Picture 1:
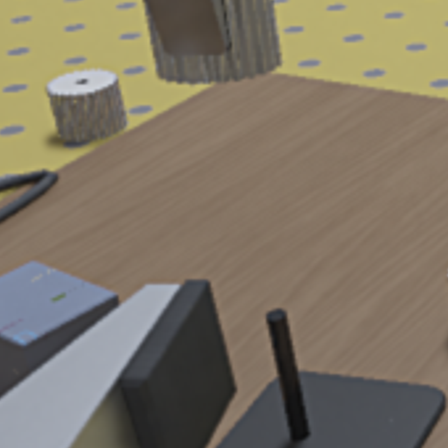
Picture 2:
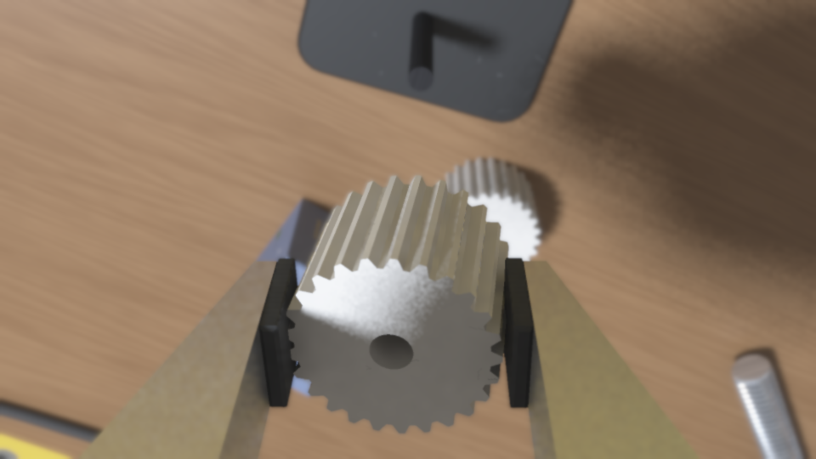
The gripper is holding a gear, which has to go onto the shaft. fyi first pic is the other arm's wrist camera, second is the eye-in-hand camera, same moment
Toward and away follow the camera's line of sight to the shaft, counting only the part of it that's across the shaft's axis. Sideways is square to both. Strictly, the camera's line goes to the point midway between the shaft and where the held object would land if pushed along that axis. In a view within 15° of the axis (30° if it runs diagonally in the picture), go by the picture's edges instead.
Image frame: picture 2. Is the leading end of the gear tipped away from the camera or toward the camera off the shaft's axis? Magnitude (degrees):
0 degrees
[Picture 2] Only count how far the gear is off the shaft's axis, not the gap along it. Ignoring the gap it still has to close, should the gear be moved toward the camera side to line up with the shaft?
Yes
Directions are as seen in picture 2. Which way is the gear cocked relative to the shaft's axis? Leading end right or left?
Right
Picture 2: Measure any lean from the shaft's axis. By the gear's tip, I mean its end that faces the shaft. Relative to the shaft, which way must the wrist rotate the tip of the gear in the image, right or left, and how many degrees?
Left, 7 degrees
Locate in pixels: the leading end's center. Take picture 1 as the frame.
(220, 69)
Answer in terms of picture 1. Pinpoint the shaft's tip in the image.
(276, 314)
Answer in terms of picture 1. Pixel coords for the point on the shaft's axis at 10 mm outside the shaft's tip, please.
(269, 280)
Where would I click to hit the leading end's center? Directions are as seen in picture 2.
(414, 259)
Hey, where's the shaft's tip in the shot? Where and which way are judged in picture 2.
(420, 79)
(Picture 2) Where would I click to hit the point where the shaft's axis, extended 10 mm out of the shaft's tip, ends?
(420, 97)
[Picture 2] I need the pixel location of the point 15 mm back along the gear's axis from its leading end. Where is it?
(398, 322)
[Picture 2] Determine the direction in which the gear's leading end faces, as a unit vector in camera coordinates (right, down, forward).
[0.15, -0.52, 0.84]
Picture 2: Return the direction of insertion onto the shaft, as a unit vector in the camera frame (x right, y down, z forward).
[0.03, -0.52, 0.85]
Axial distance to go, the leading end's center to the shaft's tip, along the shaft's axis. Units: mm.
67.1 mm
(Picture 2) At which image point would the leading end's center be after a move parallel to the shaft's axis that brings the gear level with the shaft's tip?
(421, 85)
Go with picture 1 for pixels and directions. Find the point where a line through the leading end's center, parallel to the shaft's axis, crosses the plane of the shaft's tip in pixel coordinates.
(270, 314)
